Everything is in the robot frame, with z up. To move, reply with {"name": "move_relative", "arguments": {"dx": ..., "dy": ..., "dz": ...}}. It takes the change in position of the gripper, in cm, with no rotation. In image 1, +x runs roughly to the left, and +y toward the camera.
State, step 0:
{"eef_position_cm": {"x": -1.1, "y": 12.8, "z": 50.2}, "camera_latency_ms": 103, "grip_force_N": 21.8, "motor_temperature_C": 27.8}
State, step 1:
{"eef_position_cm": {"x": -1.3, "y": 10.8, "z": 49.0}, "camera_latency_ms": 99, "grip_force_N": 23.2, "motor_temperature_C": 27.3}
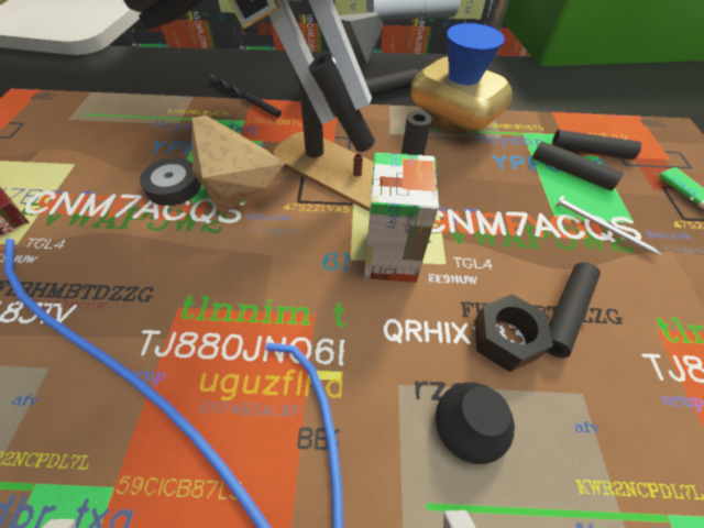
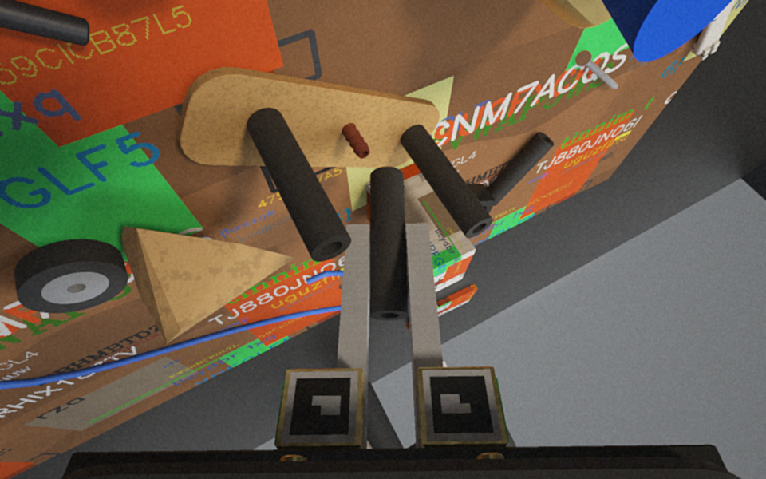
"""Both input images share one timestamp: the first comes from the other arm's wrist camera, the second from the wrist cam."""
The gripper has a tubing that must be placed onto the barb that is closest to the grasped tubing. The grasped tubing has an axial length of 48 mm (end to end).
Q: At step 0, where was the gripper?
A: {"x": -1.1, "y": 12.8, "z": 50.2}

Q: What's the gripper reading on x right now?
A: -1.3 cm
